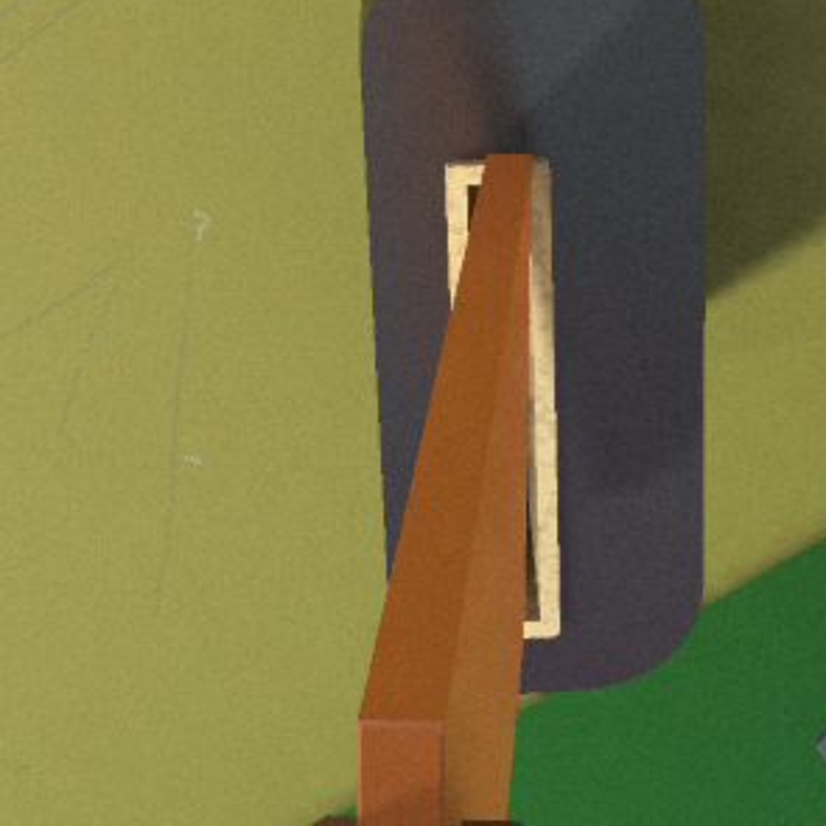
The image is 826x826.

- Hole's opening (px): [505, 411]
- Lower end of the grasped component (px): [505, 398]
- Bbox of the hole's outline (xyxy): [466, 182, 540, 624]
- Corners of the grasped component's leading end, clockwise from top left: [487, 152], [533, 154], [524, 633], [479, 632]
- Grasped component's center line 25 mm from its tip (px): [489, 514]
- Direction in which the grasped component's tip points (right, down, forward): [0.02, -0.20, 0.98]
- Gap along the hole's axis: 5 mm
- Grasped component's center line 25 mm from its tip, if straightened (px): [521, 568]
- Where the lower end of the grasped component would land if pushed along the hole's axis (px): [503, 367]
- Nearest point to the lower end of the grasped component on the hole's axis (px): [508, 443]
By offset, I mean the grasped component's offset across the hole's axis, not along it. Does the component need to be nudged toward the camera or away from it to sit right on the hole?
Away from it
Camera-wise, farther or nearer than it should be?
Nearer
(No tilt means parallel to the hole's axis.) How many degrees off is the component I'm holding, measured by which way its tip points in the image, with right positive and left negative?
5°
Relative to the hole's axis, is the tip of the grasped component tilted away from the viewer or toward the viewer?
Away
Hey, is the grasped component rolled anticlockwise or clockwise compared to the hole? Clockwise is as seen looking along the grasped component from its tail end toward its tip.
Clockwise
